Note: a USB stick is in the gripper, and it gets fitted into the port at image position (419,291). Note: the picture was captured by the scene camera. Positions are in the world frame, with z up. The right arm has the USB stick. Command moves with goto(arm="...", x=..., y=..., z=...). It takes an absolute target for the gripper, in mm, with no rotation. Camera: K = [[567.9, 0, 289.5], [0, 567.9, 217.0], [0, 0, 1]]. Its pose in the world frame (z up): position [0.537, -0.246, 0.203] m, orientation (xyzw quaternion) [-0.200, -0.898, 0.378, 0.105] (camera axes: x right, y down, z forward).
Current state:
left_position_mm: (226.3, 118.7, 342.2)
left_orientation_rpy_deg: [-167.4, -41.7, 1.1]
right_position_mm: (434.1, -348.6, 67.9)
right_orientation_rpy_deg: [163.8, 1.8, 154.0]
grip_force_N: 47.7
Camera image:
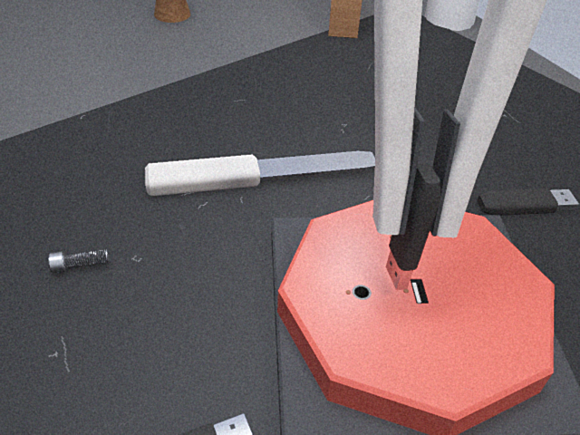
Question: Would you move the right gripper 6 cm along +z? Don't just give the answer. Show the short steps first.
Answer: Now at (434.1, -348.6, 67.9)
Move by (0.0, 0.0, 60.0)
x: 434.1 + 0.0 = 434.1
y: -348.6 + 0.0 = -348.6
z: 67.9 + 60.0 = 127.9
Final answer: goto(arm="right", x=434.1, y=-348.6, z=127.9)

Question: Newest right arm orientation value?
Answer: [163.8, 1.8, 154.0]
